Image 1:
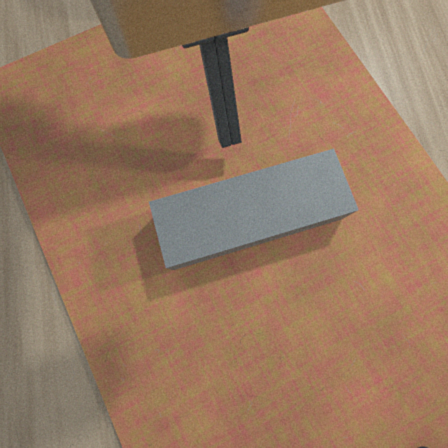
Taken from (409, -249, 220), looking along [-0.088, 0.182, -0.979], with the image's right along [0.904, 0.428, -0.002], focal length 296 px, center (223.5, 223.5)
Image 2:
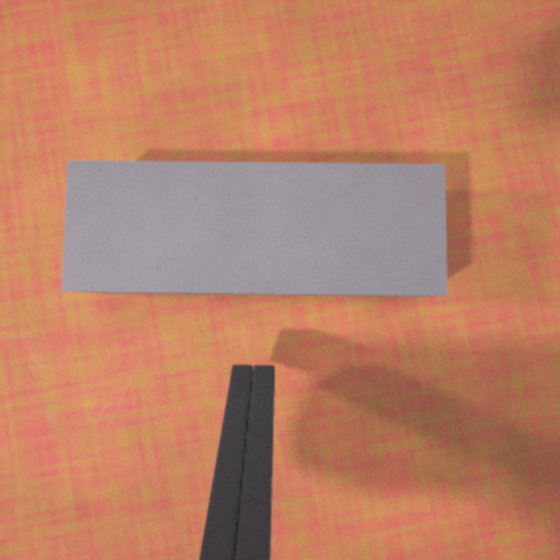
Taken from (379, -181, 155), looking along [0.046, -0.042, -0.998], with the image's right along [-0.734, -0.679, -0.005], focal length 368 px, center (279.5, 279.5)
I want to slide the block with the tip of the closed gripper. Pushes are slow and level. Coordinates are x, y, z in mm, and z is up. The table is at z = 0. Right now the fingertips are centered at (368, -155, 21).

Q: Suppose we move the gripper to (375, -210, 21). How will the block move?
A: It slides, and turns counterclockwise by about 15° (seen from above).

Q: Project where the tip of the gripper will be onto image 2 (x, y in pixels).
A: (343, 252)

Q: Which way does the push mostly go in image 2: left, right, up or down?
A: up
